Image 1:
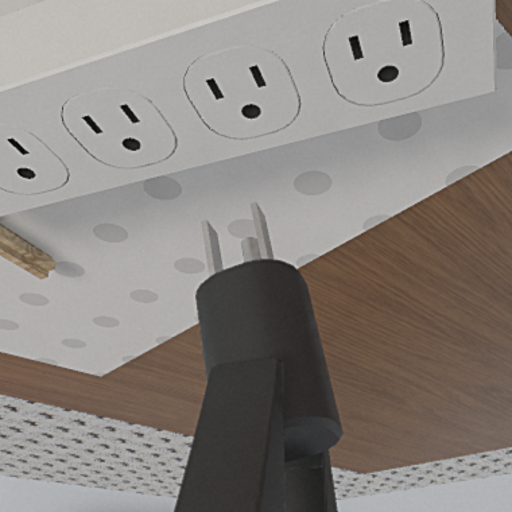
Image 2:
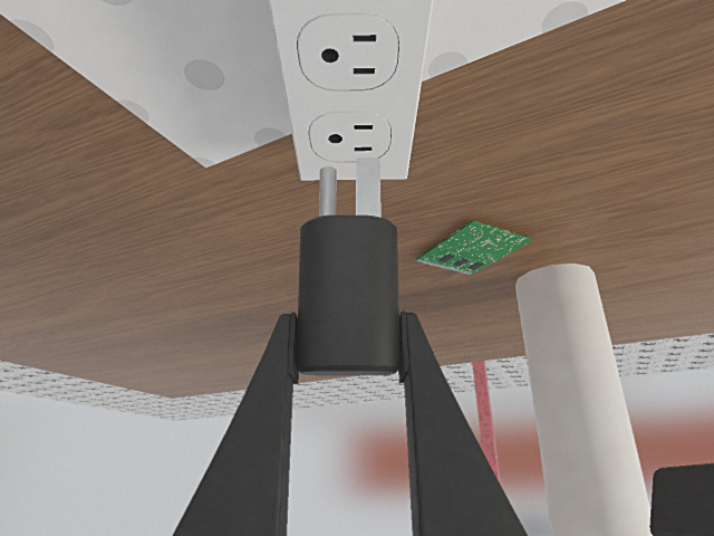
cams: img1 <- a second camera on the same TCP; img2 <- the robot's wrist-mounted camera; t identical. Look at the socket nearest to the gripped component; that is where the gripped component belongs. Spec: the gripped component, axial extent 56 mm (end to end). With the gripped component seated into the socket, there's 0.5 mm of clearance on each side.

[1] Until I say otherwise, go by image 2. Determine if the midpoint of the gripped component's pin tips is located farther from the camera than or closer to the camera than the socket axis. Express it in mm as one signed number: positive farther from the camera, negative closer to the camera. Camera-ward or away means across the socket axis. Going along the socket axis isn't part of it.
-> +0.1
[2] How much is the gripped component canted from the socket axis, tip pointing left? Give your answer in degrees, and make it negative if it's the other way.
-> -1
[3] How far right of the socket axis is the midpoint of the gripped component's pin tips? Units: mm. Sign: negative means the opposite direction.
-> 0.0
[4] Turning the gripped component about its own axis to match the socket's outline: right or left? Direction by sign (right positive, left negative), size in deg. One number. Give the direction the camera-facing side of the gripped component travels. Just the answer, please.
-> -1
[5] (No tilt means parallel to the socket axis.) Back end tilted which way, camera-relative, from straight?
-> Away from the camera.
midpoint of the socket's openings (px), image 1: (243, 96)
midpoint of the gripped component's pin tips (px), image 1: (241, 229)
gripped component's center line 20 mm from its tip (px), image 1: (253, 297)
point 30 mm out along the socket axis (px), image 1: (241, 181)
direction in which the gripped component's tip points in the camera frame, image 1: [-0.18, -0.87, 0.46]
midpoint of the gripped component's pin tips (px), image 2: (349, 169)
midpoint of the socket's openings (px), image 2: (348, 55)
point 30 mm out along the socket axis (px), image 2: (348, 128)
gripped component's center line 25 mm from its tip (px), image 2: (348, 254)
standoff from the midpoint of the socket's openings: 44.7 mm
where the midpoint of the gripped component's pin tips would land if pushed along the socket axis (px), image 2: (348, 55)
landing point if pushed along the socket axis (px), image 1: (243, 96)
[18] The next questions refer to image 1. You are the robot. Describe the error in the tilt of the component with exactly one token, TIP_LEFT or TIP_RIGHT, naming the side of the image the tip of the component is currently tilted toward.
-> TIP_LEFT
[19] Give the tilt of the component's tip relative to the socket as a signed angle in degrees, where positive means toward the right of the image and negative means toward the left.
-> -10°
